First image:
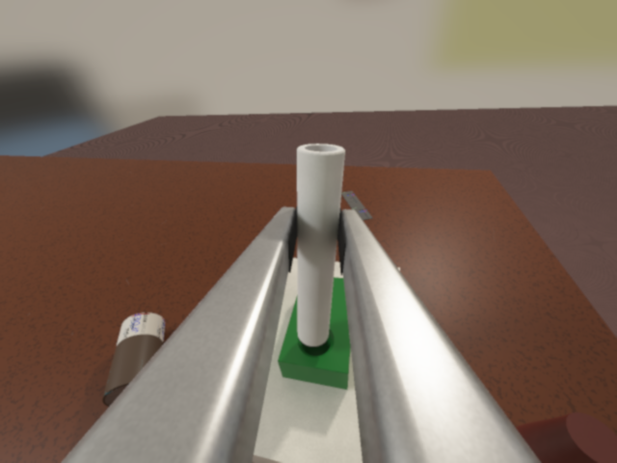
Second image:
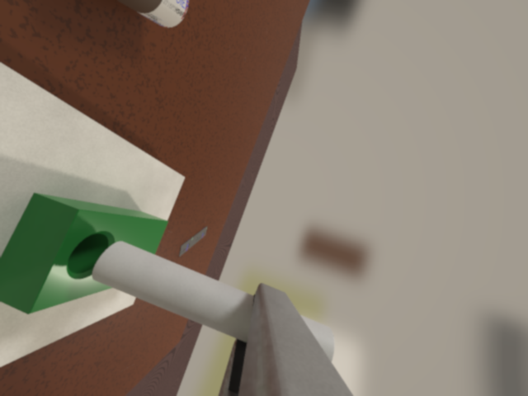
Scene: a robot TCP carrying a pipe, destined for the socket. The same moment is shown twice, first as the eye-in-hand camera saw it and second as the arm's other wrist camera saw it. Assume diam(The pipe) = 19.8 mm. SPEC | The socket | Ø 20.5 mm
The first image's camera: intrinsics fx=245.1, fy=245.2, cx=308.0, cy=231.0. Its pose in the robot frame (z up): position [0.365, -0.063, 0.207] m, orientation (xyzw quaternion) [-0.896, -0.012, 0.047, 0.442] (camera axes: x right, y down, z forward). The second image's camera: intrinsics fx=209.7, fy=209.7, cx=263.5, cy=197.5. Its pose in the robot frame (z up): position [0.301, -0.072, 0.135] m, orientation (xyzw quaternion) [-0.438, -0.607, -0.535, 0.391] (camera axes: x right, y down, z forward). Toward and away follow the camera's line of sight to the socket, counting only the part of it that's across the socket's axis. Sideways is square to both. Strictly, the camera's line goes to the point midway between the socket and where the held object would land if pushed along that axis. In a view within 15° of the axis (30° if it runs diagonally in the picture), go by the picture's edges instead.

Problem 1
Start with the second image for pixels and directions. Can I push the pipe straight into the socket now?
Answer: Not yet. Swing the pipe's back end 9.3° to the near side, pivoting on its tip. Shift the pipe 1.8 mm to the far side. Then guide it straight in.
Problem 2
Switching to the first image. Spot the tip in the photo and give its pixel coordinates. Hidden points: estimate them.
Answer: (313, 332)
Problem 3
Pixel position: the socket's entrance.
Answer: (315, 339)
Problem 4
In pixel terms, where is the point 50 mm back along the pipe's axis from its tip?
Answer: (315, 270)
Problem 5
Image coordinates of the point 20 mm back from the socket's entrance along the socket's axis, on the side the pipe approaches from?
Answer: (314, 322)
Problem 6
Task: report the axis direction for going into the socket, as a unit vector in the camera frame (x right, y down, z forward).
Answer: [0.07, 0.79, 0.61]
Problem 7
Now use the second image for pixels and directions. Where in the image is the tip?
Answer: (110, 260)
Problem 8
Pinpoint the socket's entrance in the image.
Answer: (93, 254)
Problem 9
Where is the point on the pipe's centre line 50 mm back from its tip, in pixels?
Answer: (205, 299)
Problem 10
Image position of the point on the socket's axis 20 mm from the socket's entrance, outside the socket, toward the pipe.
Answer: (128, 268)
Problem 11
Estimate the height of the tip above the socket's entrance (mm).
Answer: 10.7 mm
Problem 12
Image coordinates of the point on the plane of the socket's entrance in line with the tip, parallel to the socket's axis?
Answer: (91, 252)
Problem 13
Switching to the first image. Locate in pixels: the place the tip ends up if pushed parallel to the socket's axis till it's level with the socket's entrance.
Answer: (314, 341)
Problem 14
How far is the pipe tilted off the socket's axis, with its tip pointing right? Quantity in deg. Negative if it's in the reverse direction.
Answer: -6.0
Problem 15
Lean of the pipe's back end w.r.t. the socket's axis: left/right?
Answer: Right
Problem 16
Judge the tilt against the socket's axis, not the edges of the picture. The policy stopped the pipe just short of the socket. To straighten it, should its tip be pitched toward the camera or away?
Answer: Its tip should be pitched away from the camera.
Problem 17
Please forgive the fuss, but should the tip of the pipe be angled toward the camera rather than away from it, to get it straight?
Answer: No
